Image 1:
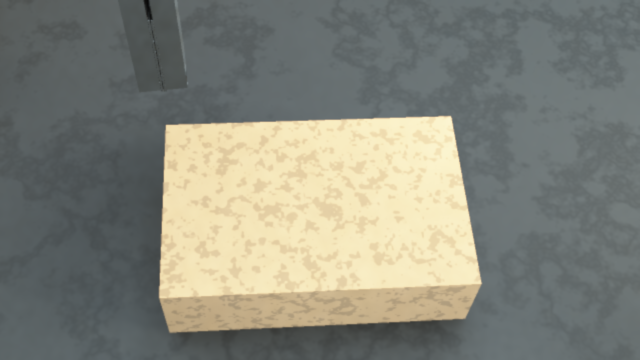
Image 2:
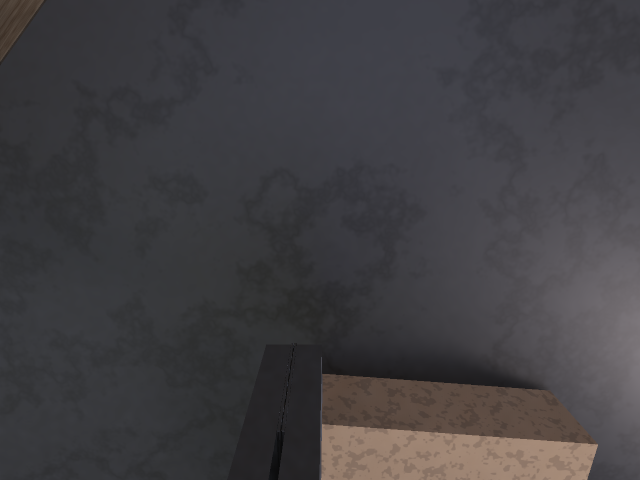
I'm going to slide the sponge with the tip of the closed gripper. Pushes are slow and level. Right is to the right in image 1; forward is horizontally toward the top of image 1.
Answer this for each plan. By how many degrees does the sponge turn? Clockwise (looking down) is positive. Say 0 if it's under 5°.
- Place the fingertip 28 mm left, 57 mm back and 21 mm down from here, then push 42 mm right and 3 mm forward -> 0
